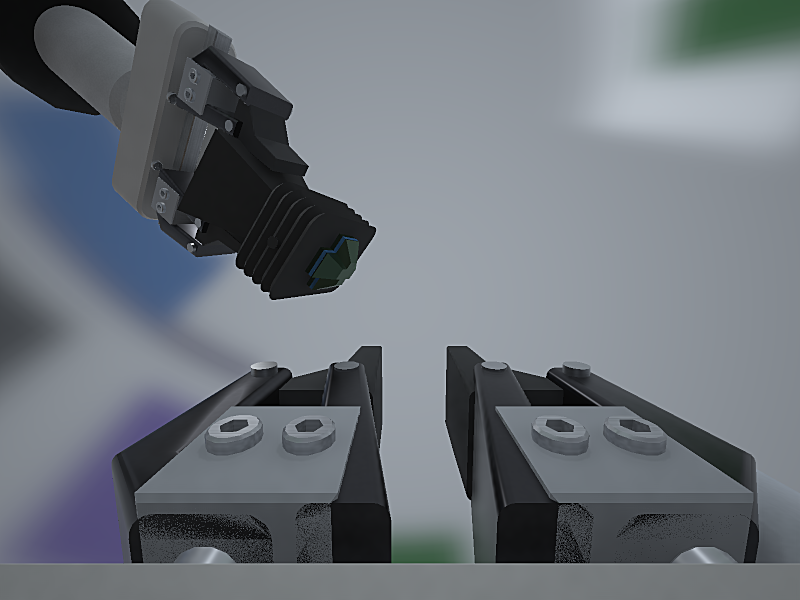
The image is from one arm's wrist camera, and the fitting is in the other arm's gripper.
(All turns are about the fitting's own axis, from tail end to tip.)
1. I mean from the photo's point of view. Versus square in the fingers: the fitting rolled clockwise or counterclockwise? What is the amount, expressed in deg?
Clockwise, 9°
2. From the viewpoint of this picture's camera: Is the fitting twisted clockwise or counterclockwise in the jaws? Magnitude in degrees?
Clockwise, 9°
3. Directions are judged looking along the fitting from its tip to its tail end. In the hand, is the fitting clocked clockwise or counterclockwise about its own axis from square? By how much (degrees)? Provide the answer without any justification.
Clockwise, 9°
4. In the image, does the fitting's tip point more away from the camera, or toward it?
Toward
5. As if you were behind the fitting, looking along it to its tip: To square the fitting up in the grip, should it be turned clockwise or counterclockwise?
Clockwise
